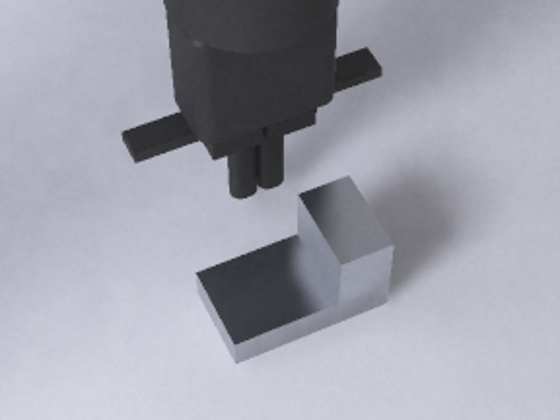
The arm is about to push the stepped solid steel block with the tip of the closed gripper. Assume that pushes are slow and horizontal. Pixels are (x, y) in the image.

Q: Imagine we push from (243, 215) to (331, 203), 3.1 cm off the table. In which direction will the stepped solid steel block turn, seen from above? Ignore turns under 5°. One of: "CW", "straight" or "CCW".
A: CW
